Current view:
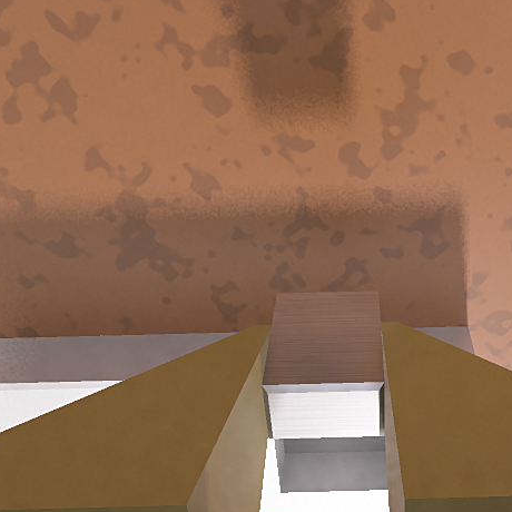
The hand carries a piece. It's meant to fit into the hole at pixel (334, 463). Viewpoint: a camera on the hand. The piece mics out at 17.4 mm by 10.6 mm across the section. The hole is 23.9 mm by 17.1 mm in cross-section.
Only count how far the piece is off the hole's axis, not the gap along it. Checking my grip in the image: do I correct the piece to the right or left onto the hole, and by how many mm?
Right, 1.9 mm
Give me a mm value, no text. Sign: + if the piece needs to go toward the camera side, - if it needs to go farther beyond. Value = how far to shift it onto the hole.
-39.4
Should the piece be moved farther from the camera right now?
Yes
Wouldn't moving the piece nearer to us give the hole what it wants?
No
